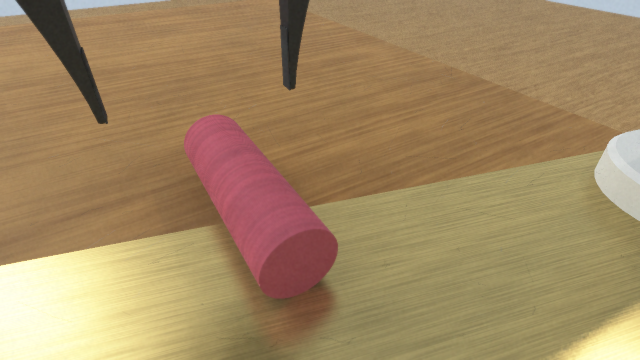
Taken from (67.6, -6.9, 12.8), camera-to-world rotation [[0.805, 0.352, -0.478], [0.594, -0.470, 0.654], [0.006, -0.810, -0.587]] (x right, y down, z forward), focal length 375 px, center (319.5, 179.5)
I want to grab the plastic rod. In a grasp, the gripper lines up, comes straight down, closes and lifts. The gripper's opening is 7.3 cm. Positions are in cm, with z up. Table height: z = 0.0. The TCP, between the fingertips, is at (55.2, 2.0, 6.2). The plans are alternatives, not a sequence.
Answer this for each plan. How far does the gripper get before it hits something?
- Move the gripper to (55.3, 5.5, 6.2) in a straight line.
All the way
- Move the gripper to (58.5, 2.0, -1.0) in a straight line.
About 6.8 cm
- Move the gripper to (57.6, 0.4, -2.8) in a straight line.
About 6.5 cm
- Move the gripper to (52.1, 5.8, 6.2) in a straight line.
All the way
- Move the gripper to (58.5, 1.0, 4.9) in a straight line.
All the way
